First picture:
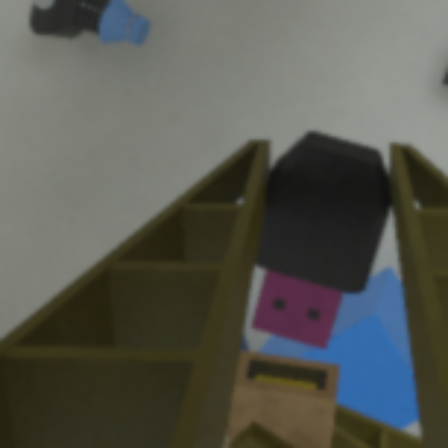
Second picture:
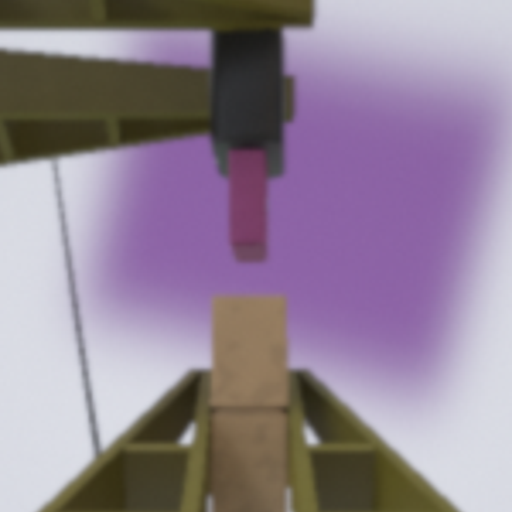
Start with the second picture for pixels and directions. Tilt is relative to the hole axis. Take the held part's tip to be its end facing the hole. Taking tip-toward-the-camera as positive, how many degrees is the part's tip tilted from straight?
-8 degrees
